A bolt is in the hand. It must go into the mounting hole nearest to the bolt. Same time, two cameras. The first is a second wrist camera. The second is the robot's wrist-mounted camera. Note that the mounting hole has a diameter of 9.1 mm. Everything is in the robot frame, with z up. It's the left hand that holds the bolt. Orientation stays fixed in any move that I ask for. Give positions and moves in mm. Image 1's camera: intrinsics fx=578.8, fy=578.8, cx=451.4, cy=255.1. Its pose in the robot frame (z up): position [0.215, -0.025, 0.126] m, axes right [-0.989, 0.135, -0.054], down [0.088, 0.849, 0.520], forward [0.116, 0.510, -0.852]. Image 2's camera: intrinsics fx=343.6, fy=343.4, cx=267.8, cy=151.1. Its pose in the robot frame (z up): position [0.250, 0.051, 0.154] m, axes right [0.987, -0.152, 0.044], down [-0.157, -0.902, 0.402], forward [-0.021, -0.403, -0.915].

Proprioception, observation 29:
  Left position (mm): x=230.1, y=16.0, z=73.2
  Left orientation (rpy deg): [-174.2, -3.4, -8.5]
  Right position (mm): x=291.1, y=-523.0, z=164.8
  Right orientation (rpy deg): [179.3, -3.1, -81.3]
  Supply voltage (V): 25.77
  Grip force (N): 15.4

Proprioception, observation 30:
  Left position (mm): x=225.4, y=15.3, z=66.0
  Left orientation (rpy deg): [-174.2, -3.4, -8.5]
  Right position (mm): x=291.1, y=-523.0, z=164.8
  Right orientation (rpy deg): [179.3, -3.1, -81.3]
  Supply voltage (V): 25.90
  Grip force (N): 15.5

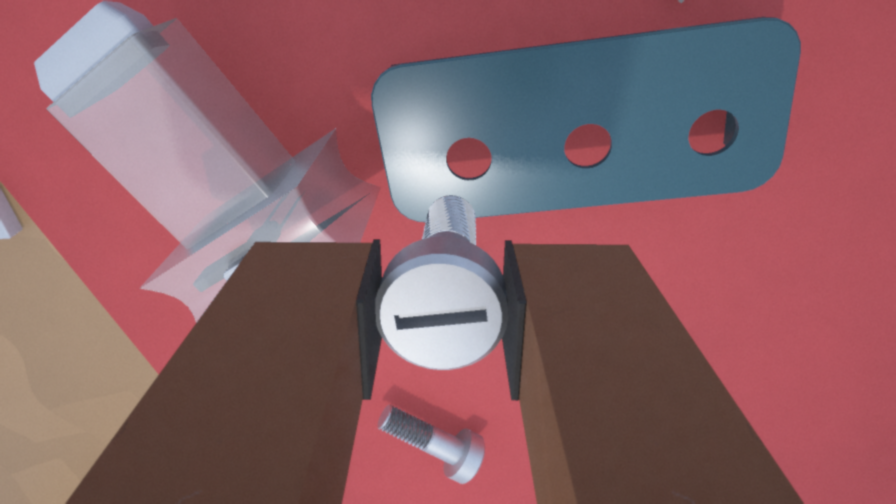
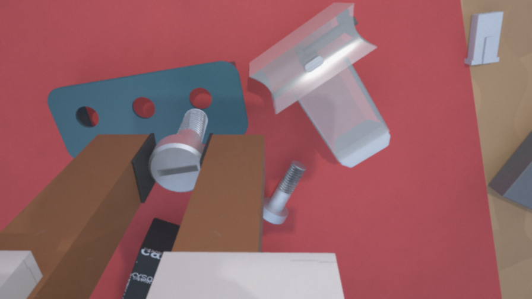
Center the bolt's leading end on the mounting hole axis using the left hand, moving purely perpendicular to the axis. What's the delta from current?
x=-2.0, y=0.5, z=0.0

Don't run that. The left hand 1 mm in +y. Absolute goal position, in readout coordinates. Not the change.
x=225.4, y=16.3, z=66.0

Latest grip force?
15.5 N

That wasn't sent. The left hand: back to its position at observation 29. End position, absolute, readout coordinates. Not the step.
x=230.1, y=16.0, z=73.2
